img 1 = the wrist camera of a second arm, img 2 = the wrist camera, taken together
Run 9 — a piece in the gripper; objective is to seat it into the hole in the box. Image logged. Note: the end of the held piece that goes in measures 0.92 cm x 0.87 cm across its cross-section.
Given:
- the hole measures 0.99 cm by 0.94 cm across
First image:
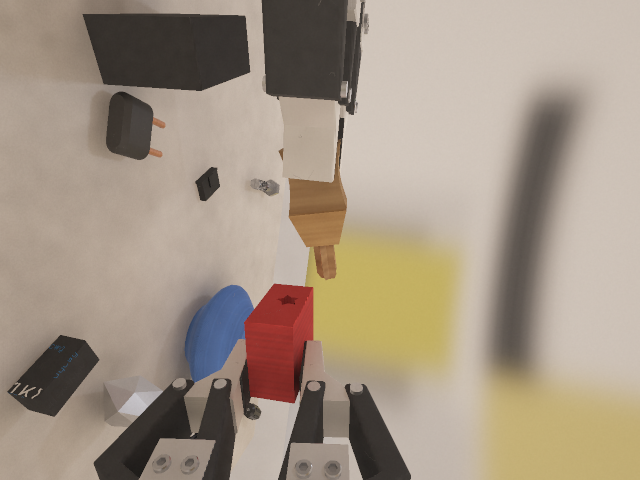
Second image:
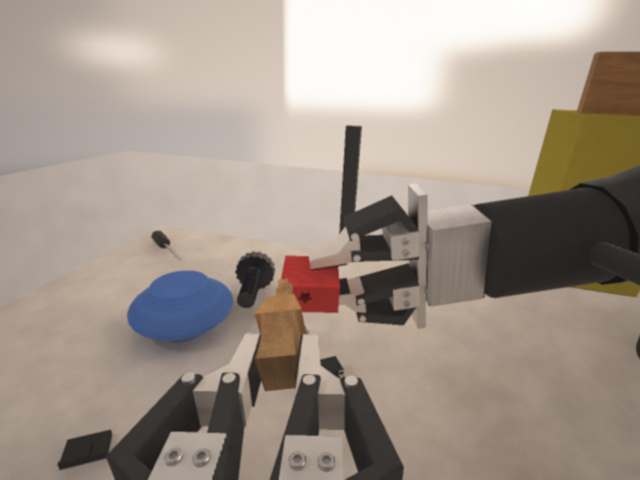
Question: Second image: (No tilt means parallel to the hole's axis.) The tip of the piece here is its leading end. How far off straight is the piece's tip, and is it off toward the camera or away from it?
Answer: 7°, toward the camera

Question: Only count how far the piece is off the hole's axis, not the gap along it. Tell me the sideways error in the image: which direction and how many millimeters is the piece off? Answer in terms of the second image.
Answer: Left, 13 mm

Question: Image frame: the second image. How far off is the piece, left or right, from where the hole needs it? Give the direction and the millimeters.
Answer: 13 mm left

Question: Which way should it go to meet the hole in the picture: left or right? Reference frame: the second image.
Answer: Right

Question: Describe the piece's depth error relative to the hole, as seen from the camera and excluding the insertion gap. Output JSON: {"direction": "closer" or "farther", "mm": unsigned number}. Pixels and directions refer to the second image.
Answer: {"direction": "closer", "mm": 14}

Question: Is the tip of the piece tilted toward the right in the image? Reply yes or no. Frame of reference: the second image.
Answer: no

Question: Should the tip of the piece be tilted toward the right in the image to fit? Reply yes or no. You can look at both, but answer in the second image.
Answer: yes

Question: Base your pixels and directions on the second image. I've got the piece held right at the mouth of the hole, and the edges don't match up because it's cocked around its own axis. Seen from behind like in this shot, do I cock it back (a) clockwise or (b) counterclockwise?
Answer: a
